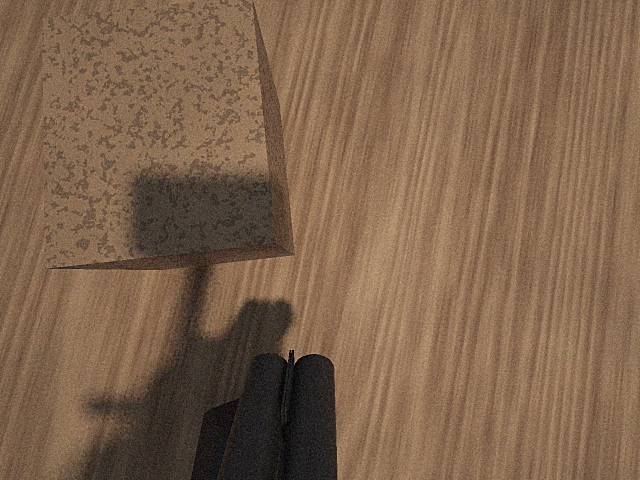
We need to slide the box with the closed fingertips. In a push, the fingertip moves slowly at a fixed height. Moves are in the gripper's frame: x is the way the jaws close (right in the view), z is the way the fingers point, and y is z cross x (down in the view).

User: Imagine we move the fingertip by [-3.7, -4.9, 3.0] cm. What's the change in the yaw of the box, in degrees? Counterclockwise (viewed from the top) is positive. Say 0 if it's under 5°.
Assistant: 0

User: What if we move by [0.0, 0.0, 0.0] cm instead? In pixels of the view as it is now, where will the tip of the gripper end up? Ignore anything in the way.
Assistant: [291, 368]

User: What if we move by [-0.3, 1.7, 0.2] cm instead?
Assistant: [285, 395]

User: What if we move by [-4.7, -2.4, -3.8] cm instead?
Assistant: [43, 433]

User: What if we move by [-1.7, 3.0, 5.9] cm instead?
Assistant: [274, 319]

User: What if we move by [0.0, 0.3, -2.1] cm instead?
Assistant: [285, 433]

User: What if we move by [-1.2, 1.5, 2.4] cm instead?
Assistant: [273, 347]

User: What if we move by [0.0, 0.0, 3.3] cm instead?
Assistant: [299, 308]

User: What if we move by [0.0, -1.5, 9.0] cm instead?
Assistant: [306, 226]
